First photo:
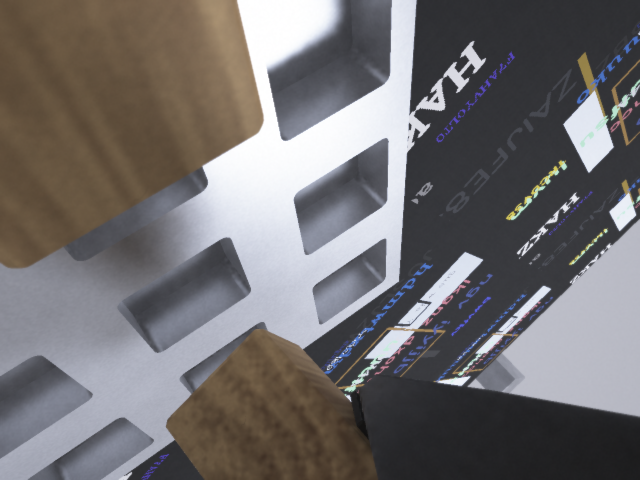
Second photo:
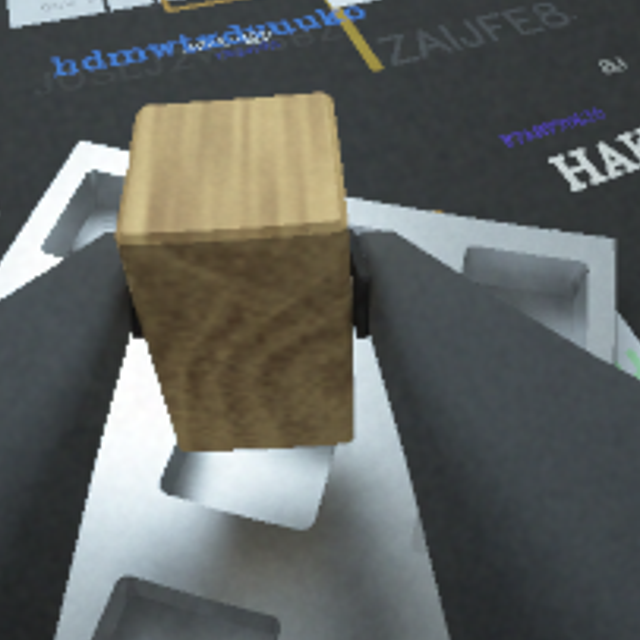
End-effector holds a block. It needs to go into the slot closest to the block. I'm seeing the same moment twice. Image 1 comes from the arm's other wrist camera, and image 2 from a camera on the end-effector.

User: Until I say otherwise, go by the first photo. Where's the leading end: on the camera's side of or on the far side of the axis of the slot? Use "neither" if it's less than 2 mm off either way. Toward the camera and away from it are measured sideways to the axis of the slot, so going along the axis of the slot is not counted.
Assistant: neither
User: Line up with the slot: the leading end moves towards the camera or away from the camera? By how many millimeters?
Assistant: 1 mm towards
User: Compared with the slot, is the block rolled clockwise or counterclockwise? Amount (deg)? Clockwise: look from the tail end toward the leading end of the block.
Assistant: 17° counterclockwise
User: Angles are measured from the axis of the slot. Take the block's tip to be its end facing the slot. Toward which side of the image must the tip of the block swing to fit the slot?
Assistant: Right
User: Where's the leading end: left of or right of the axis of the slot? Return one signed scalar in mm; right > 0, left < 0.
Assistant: -2
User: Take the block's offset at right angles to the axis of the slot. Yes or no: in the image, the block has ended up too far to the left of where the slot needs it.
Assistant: Yes
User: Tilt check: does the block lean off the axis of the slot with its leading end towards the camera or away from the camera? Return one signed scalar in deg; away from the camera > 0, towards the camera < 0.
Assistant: -3
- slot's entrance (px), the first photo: (191, 298)
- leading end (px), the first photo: (236, 379)
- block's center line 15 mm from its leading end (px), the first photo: (281, 434)
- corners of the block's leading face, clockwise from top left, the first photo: (255, 328), (294, 345), (220, 422), (165, 420)
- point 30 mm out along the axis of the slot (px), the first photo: (261, 403)
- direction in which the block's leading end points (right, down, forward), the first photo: [-0.67, -0.63, 0.40]
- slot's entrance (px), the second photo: (254, 447)
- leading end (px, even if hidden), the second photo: (265, 383)
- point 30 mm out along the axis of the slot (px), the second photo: (252, 362)
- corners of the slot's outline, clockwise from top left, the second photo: (205, 368), (348, 401), (311, 532), (154, 491)
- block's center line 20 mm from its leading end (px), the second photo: (253, 304)
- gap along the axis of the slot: 22 mm
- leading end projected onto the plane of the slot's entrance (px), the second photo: (266, 443)
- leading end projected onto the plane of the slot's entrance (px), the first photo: (186, 305)
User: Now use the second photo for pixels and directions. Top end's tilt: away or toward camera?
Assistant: away
